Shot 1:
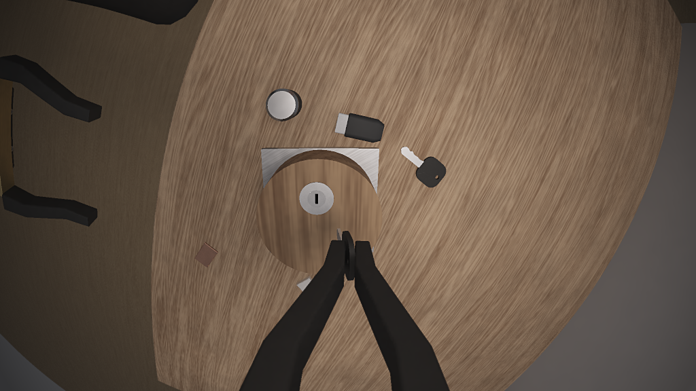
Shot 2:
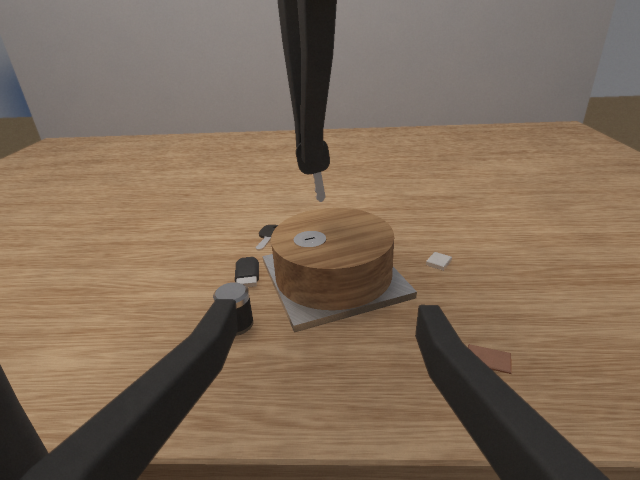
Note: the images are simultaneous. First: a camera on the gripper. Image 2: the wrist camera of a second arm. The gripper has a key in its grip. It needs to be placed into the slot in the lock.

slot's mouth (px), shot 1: [316, 198]
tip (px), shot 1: [338, 232]
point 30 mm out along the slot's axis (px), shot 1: [314, 214]
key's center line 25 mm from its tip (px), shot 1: [343, 246]
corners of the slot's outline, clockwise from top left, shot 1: [314, 193], [317, 193], [318, 204], [315, 204]
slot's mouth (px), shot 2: [309, 238]
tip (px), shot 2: [321, 201]
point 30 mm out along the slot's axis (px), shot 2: [307, 205]
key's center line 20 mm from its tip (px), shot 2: [317, 178]
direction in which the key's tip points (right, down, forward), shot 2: [0.17, 0.90, 0.41]
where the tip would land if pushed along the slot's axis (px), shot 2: [322, 226]
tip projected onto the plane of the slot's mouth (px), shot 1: [337, 218]
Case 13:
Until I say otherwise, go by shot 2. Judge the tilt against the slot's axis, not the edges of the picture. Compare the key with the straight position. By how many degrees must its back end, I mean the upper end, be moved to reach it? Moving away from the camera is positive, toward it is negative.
-5°
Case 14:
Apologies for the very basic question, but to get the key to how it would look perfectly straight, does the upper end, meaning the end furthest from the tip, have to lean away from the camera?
No
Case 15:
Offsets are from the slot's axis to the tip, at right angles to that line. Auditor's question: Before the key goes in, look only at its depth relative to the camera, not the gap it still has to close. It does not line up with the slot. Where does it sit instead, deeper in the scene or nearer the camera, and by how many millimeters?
Deeper in the scene, 20 mm
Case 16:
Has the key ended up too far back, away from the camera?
Yes
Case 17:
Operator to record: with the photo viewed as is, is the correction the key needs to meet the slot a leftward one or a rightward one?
Leftward
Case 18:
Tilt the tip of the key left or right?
Left
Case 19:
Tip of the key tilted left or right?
Right
